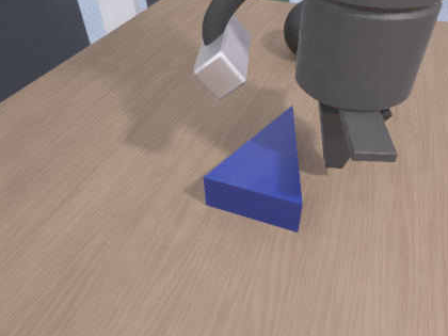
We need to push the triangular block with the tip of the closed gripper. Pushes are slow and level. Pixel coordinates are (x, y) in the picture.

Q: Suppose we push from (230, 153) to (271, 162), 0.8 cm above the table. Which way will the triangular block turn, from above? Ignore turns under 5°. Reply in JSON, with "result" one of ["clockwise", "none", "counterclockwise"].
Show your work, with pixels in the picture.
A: In the picture, it goes mostly right.
The center of mass is at (266, 170). Projected to the push's height, it's at (266, 176).
The push's line passes above the center of mass.
Pushing right, above the center of mass, turns it clockwise.
Answer: {"result": "clockwise"}
